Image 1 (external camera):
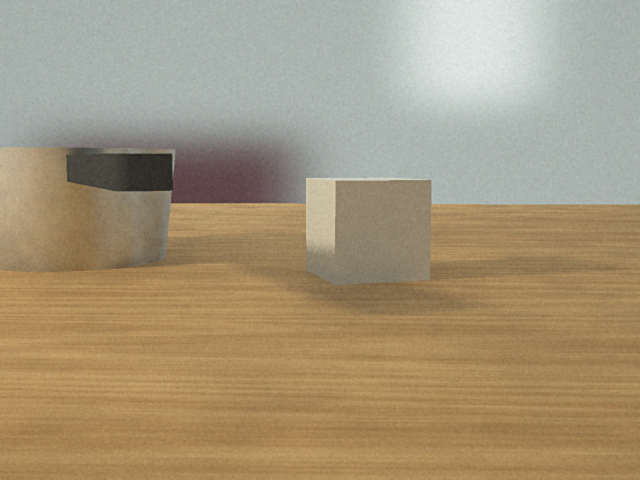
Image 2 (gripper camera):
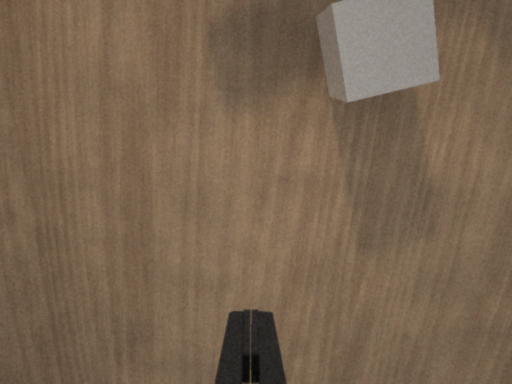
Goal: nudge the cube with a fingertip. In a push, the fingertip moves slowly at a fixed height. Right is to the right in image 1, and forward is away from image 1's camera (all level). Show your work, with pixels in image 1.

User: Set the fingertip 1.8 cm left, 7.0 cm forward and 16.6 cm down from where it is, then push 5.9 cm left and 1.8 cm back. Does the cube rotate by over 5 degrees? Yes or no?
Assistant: Center of mass: (365, 227)
Path: (497, 264) to (392, 269)
Looking along the push, its line passes 1.8 cm left of the center of mass.
Pushing on the left turns it clockwise.
Answer: Yes
